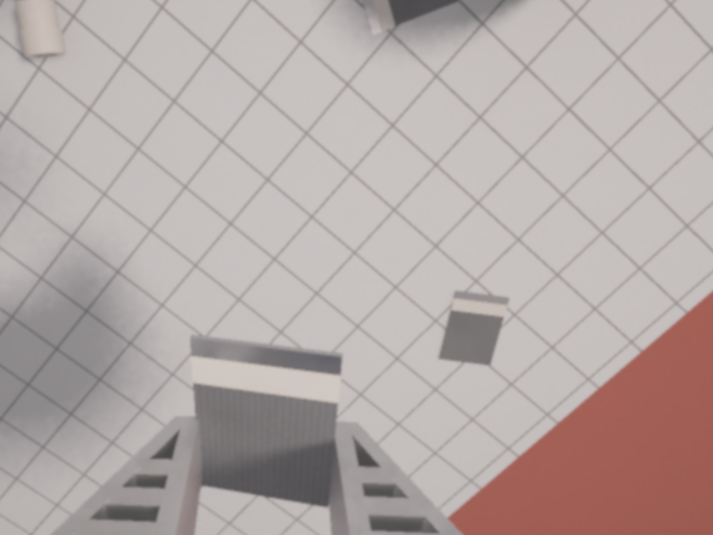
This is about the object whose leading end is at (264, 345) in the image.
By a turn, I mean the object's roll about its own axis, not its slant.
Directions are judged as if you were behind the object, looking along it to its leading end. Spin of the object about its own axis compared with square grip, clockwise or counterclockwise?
Counterclockwise
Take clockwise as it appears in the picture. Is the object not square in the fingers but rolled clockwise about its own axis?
Yes
